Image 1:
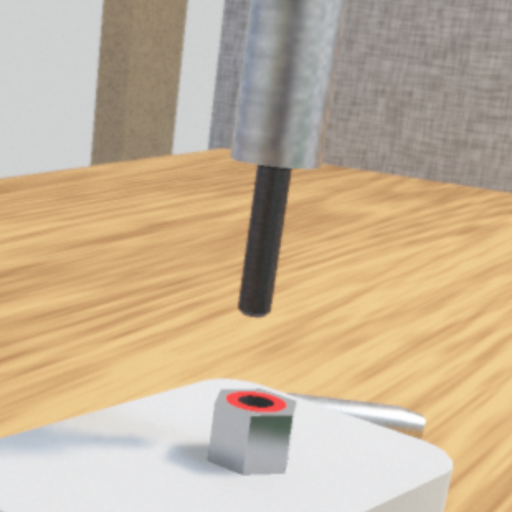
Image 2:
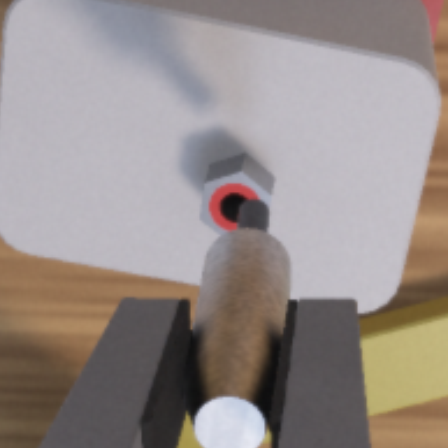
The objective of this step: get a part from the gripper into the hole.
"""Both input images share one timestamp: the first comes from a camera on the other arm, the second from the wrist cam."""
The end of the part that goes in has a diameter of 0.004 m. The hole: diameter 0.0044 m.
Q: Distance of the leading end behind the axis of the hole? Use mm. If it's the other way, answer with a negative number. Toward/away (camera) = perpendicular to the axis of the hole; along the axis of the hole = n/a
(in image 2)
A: -3.9
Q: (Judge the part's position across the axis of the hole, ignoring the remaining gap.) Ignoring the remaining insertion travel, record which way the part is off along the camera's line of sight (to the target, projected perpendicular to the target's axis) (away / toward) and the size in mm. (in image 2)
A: Toward, 3.9 mm
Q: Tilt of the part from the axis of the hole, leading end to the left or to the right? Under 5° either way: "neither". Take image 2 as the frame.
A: neither
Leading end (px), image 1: (253, 314)
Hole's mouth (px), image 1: (256, 401)
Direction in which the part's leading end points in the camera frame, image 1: [-0.09, 0.94, 0.33]
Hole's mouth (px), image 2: (235, 207)
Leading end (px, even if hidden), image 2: (254, 211)
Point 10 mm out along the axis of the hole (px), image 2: (229, 236)
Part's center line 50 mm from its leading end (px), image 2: (232, 402)
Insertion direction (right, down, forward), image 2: [-0.02, -0.48, 0.87]
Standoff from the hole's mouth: 9.4 mm
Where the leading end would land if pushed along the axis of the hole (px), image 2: (259, 185)
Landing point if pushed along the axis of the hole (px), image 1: (243, 388)
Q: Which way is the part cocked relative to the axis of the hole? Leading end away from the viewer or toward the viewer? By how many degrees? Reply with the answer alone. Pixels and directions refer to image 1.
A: Toward, 1°
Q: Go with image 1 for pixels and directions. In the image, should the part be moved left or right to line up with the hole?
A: Right
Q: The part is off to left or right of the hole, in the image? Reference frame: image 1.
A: Left
